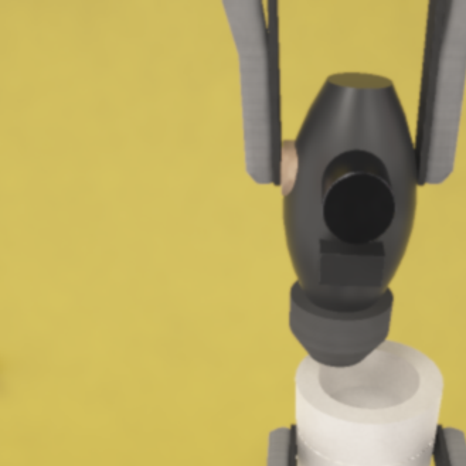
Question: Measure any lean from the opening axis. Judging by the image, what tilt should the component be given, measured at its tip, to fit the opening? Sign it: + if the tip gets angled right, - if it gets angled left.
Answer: 3°
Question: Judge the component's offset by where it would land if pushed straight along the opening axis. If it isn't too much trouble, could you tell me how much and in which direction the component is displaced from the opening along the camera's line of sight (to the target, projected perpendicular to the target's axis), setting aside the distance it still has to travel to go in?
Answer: 3.6 mm away from the camera
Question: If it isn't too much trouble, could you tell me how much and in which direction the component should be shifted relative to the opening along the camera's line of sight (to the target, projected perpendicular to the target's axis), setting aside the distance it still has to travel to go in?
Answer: 3.6 mm toward the camera
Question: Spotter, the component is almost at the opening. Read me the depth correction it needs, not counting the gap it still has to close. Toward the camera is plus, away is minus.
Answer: +3.6 mm
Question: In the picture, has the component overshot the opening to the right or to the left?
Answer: It has overshot to the left.
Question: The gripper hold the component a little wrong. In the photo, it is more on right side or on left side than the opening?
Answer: Left side
